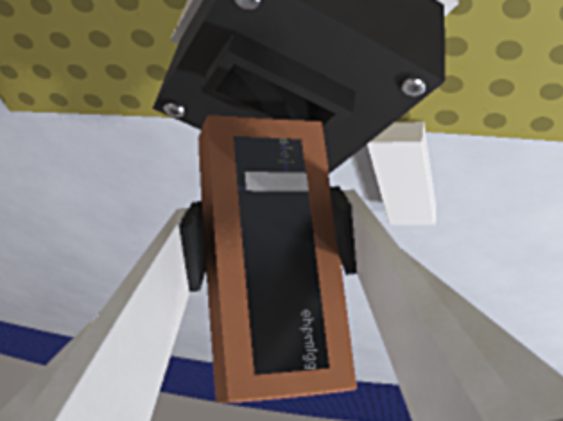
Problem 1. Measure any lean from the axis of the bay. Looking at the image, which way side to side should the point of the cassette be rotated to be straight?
Right
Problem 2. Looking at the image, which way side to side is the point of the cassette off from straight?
Left
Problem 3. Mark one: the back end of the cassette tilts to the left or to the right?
right
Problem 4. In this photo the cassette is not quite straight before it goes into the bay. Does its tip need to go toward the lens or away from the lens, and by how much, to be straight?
Away from the lens, 9°
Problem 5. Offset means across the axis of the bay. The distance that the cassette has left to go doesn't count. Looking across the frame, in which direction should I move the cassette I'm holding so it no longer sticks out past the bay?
To the right.
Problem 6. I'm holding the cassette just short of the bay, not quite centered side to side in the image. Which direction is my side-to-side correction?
Rightward.
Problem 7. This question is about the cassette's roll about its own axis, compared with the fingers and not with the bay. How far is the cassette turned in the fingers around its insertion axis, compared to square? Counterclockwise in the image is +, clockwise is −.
-21°
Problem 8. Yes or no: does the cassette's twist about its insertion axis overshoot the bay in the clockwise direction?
No
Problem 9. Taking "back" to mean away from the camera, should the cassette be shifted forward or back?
back
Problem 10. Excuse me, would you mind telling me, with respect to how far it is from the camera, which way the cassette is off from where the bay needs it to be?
Too near the camera
